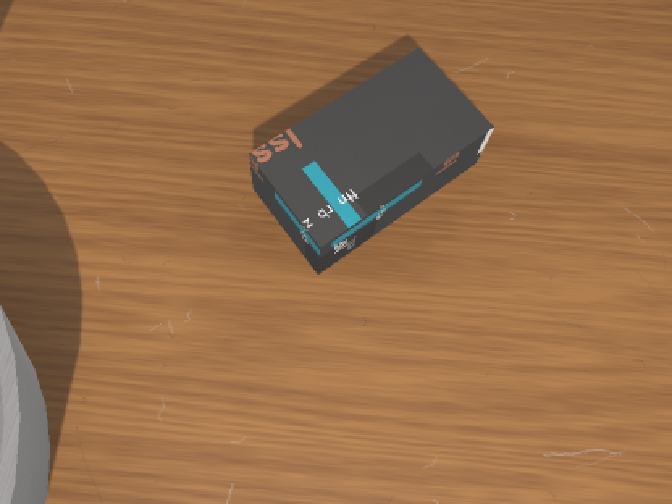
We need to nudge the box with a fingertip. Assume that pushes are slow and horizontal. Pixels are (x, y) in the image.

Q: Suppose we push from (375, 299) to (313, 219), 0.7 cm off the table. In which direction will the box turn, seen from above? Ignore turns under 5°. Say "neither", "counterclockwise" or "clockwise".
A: clockwise
